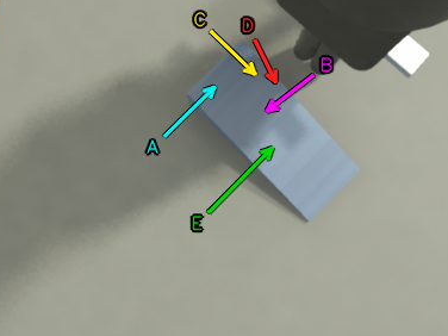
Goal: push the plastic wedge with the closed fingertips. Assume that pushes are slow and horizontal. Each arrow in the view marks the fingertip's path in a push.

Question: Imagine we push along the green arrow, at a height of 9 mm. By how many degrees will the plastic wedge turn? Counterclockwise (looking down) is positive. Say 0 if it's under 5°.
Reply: 21
